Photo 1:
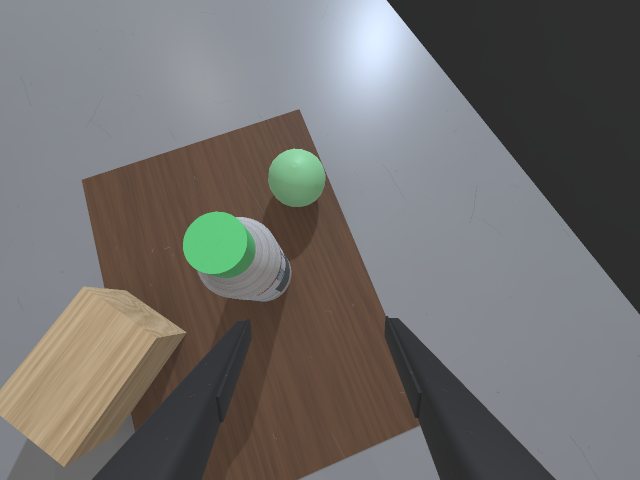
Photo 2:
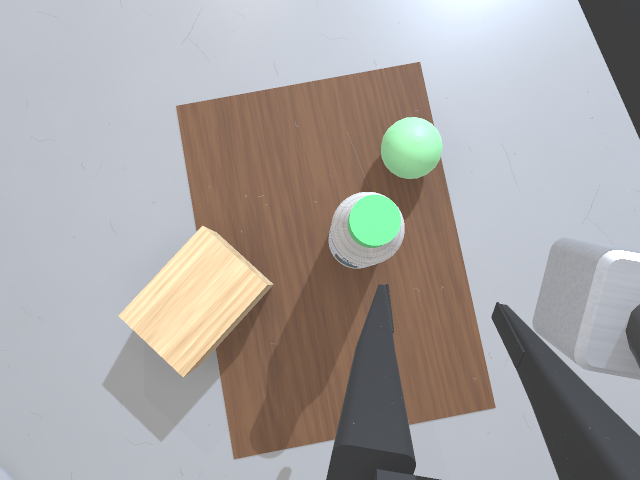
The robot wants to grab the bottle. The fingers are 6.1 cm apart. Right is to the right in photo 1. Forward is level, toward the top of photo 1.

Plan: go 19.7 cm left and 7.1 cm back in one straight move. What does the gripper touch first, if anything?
Nothing
